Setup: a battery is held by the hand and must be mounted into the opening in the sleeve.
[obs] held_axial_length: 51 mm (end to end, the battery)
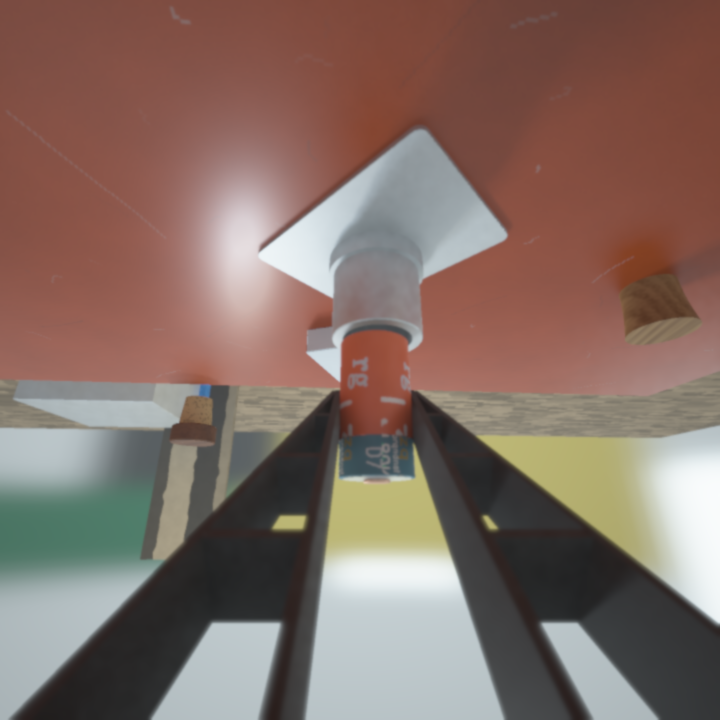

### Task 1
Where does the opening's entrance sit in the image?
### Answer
[377, 340]
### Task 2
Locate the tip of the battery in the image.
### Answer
[374, 344]
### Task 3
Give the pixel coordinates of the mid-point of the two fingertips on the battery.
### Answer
[374, 407]
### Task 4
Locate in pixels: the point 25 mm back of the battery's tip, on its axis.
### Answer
[375, 407]
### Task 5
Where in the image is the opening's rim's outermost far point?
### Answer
[377, 354]
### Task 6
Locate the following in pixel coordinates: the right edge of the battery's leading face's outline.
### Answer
[407, 343]
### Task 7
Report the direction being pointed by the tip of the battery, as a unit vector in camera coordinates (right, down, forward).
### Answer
[0.00, -0.94, 0.35]
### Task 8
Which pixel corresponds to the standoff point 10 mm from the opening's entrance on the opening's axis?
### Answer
[377, 364]
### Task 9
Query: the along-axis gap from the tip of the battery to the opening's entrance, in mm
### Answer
2.0
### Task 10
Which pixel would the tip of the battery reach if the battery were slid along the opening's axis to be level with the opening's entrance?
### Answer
[374, 339]
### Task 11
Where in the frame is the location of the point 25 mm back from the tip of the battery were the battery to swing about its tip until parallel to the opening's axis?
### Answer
[375, 407]
